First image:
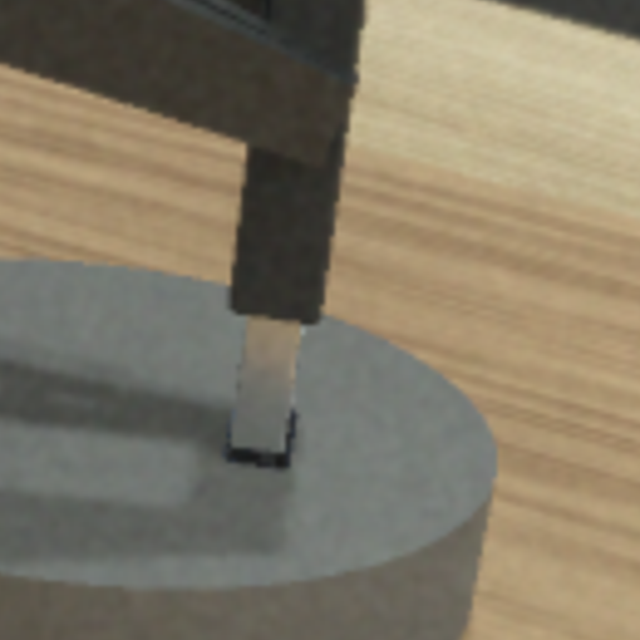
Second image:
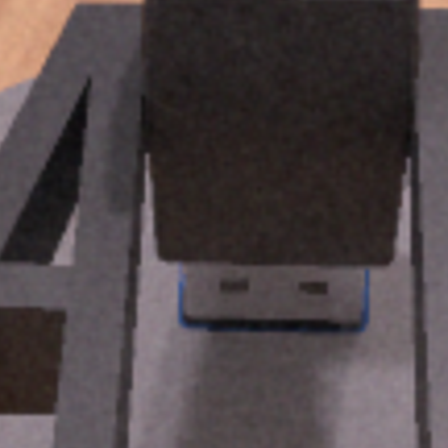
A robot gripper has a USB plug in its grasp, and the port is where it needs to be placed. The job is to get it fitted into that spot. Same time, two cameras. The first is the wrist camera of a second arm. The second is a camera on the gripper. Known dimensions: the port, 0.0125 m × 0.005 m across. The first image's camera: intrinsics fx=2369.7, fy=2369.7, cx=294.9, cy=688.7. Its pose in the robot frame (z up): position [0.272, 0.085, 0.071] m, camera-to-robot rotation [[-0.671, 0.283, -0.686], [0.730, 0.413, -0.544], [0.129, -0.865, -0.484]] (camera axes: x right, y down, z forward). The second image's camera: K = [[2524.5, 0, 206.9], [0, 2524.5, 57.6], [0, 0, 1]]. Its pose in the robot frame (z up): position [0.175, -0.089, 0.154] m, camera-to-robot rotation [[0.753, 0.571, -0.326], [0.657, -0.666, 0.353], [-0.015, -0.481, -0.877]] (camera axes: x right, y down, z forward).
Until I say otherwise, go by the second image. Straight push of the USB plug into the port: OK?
Yes. It's lined up and straight, so slide it straight in.
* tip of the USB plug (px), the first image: (261, 424)
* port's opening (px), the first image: (260, 435)
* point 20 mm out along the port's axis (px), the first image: (291, 207)
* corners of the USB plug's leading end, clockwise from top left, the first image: (240, 393), (291, 400), (283, 456), (229, 448)
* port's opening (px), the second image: (273, 294)
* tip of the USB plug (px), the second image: (273, 290)
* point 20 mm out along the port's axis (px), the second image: (275, 166)
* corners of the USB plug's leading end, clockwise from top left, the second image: (187, 258), (361, 262), (360, 322), (185, 318)
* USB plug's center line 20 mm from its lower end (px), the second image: (277, 160)
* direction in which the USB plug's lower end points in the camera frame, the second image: [0.01, 0.48, 0.88]
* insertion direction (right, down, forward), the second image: [0.02, 0.48, 0.88]
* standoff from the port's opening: 1.0 mm
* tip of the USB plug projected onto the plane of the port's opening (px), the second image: (273, 296)
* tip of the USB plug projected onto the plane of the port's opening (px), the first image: (259, 435)
